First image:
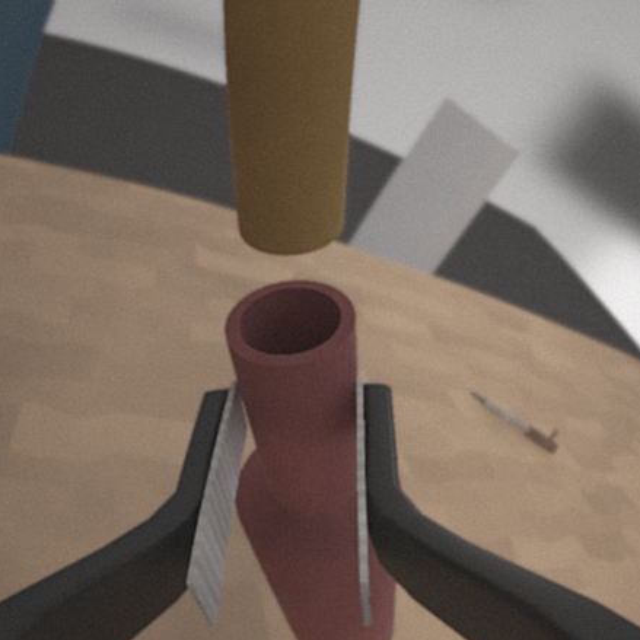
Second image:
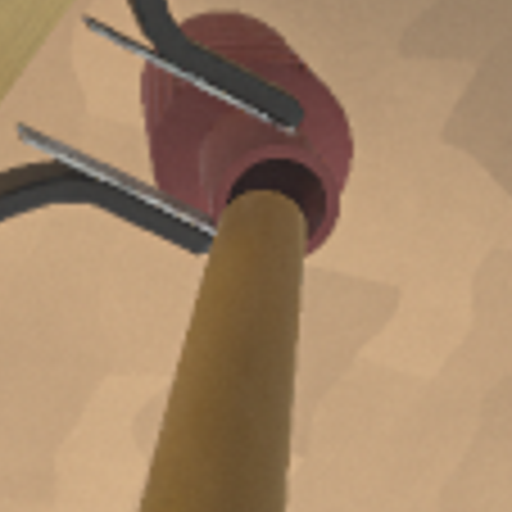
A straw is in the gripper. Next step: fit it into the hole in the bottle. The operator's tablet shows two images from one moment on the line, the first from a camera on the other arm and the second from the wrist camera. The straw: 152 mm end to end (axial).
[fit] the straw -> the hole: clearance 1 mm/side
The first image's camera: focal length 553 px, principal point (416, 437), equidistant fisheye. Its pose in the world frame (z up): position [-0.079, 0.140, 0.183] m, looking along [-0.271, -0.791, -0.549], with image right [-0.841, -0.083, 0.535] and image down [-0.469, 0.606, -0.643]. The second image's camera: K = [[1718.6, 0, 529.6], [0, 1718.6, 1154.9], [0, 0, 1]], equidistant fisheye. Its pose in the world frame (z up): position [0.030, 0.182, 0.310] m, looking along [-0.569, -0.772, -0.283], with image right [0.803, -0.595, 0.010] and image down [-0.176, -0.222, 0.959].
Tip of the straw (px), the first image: (290, 222)
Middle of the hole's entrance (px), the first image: (289, 319)
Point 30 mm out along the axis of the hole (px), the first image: (261, 55)
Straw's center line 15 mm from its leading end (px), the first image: (289, 76)
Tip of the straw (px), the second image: (261, 232)
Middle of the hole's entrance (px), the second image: (277, 205)
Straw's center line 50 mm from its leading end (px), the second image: (237, 363)
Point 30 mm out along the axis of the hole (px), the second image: (304, 262)
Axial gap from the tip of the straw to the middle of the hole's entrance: 14.1 mm
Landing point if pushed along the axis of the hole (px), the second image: (251, 207)
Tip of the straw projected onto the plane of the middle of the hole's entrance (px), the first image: (303, 332)
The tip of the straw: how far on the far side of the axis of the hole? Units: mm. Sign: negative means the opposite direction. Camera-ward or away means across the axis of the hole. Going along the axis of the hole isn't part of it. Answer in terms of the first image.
-2.8
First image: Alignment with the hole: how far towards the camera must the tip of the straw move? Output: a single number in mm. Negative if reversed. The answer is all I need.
-2.8
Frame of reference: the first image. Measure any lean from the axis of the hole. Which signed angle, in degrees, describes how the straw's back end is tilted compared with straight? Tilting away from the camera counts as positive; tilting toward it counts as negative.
-7°
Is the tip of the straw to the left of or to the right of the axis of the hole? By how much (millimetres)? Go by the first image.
Right, 1.3 mm
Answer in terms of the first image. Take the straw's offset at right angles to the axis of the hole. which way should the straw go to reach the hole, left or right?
left
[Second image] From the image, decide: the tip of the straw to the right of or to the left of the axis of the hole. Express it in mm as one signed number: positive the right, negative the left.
-3.1
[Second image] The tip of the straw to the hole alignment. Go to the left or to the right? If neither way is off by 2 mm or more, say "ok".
Right
